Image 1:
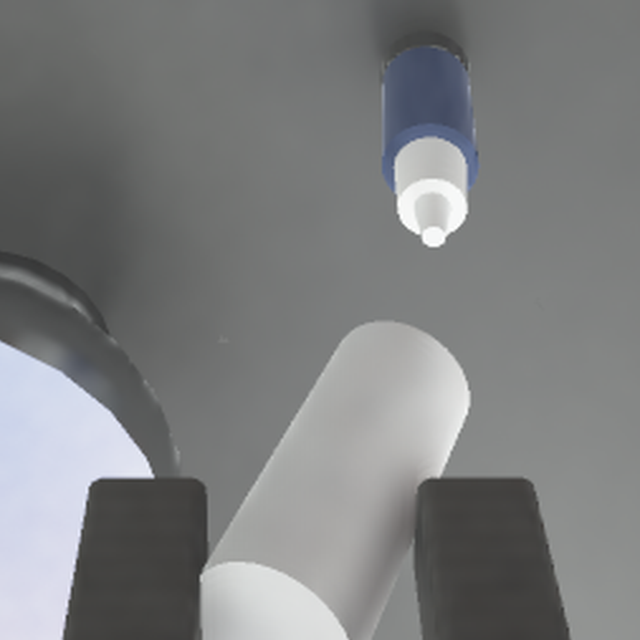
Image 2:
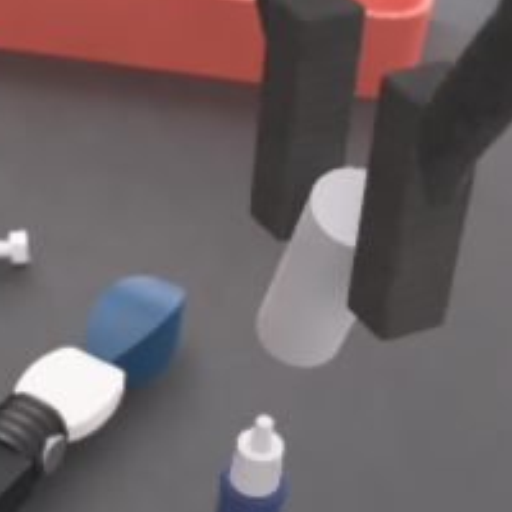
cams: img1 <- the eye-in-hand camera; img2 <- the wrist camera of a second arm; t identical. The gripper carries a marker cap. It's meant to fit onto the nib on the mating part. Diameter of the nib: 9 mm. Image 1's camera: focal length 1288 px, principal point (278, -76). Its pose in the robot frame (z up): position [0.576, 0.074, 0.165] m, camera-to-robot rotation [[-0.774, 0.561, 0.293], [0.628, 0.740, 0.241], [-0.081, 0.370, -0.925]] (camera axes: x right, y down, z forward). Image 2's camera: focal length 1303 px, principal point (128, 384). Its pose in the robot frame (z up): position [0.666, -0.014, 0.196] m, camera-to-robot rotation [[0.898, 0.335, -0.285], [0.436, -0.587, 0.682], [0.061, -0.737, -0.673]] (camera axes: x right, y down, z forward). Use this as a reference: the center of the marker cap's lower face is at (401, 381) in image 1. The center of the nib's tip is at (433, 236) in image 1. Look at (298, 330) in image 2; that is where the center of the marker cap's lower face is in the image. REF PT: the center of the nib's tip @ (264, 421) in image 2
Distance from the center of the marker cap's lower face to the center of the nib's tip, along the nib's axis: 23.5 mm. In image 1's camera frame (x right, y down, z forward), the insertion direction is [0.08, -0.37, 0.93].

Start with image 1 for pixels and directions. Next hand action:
Tilt the marker cap's rear end 18° right and 4° away from the camera, pivoting on its leading end. Shift the marker cap 3.8 mm right. Then push it straight on.
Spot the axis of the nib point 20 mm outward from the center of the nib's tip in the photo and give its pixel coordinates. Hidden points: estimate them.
(439, 355)
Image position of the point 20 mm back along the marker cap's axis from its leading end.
(327, 524)
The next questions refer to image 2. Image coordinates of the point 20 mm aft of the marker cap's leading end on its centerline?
(333, 258)
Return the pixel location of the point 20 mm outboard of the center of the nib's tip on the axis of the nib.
(281, 333)
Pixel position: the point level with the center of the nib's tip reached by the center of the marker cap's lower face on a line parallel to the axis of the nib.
(277, 435)
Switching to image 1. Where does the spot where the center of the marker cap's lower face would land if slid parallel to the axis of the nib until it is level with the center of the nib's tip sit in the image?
(399, 238)
